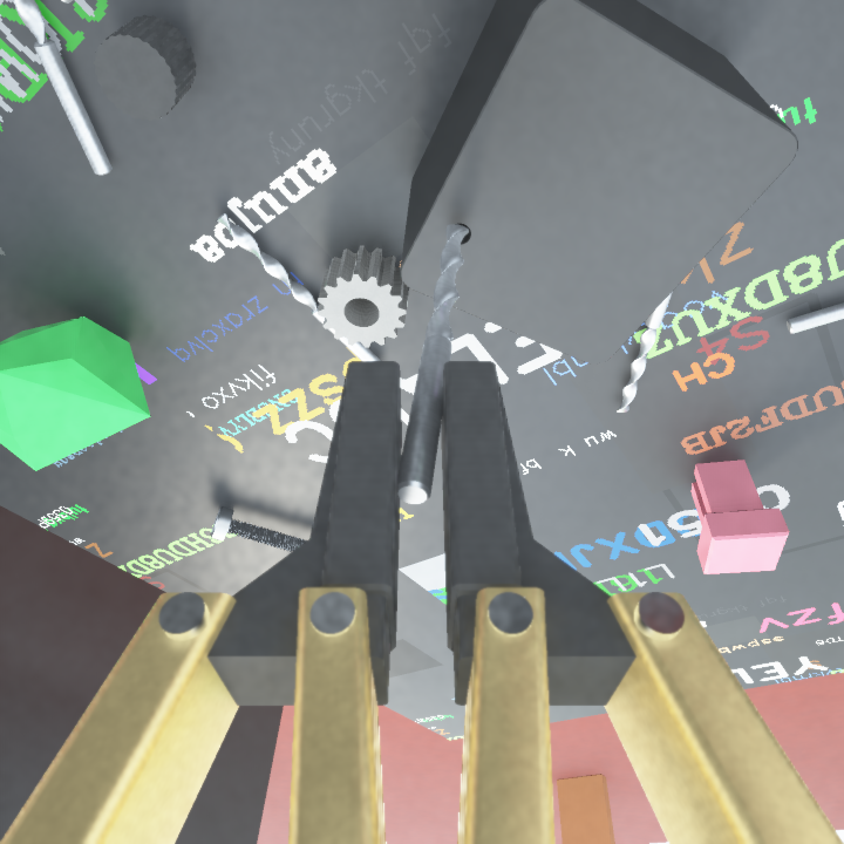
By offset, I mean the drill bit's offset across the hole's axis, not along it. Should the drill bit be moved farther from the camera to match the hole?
Yes

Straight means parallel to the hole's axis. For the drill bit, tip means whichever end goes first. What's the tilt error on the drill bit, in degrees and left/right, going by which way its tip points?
4° right
